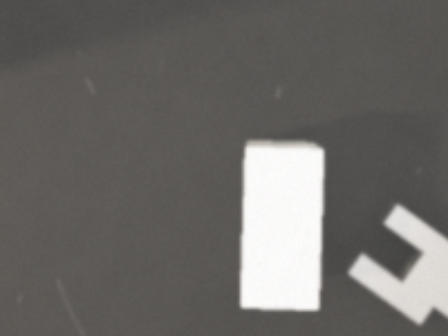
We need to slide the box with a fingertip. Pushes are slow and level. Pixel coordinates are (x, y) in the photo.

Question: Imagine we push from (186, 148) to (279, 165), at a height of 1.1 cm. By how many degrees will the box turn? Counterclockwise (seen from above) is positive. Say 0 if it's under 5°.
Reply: -37
